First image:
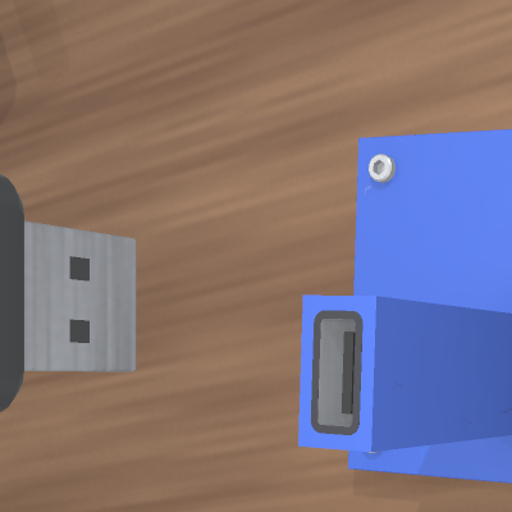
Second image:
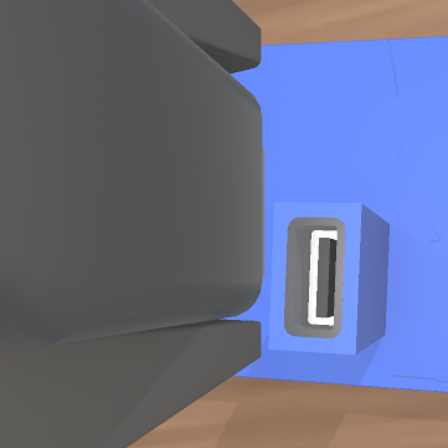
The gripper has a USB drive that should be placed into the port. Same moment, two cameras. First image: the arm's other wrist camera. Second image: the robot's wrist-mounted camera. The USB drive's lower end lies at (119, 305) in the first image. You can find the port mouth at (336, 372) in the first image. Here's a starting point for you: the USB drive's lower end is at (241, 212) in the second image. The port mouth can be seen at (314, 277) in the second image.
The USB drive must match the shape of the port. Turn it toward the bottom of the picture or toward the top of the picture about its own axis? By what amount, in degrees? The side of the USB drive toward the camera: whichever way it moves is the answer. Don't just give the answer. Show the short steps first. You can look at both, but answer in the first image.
Across its tip, its midline runs from (119, 371) to (119, 239)
Matched to the port, that would run from (117, 371) to (121, 239)
So it's rolled about 2° toward the top of the picture
=> 2° down
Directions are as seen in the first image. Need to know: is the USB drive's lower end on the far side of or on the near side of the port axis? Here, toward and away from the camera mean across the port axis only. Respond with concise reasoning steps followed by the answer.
Tip at (119, 305), port at (336, 372)
Gap along the axis ≈ 26.4 mm
Pushed straight in, it lands at (317, 321)
Its miss has a component of 20.8 px to the far side
Scale that way ≈ 6.99 px/mm
Offset = 20.8 / 6.99 = 3.0 mm
=> Far side
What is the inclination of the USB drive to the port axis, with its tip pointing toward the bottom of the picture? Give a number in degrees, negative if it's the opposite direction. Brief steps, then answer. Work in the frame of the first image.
Tip at (119, 305)
10 mm back along its center line: (10, 296)
If it were straight, that would be at (10, 296)
The difference has a component of 0.0 px toward the bottom of the picture
At about 12.36 px/mm, that's 0.0 / 12.36 = 0.0 mm
Its tail end leans asin(0.0 / 10) = 0° that way
=> 0
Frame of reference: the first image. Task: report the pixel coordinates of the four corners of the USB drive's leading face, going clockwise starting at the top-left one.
(101, 240), (138, 238), (138, 371), (101, 371)
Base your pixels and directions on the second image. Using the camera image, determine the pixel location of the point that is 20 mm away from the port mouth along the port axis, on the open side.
(283, 276)
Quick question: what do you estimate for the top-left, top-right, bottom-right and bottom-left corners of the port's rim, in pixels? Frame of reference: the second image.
(295, 225), (337, 225), (333, 330), (291, 328)
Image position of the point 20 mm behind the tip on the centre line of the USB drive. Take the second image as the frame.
(178, 193)
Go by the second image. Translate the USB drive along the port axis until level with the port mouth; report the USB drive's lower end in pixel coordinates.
(291, 228)
